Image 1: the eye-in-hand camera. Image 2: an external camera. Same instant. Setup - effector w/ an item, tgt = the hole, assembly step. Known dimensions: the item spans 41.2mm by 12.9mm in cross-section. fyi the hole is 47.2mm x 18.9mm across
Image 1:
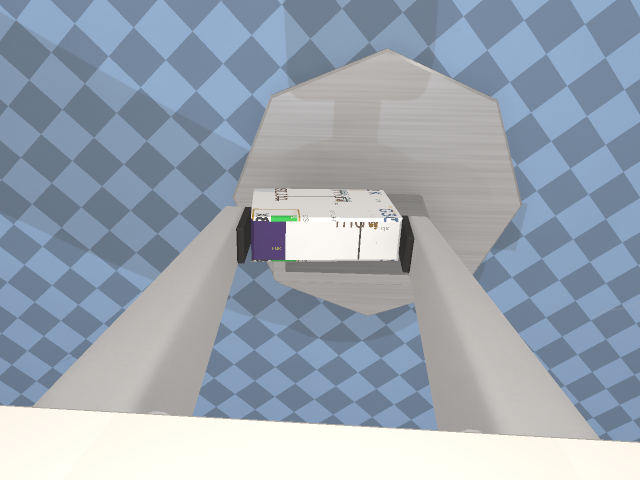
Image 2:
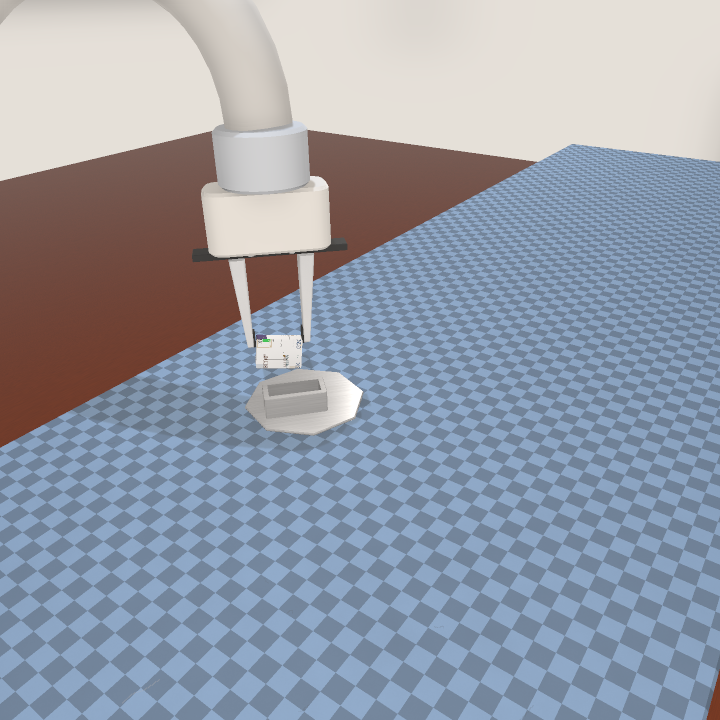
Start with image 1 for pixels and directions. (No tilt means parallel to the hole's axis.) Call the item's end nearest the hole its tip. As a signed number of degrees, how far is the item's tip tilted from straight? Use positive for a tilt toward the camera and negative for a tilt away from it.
-7°
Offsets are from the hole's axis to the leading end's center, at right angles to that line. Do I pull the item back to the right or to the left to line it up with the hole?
right
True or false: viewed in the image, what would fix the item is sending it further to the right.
True
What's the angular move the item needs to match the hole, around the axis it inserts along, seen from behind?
2 degrees counterclockwise
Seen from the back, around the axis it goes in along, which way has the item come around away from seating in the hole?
Clockwise
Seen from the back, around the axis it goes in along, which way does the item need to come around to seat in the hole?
Counterclockwise
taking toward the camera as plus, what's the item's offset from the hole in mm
+23.1 mm
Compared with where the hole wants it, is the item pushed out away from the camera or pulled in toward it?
Pulled in
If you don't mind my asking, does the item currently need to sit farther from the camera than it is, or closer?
farther
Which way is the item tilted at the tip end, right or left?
Left
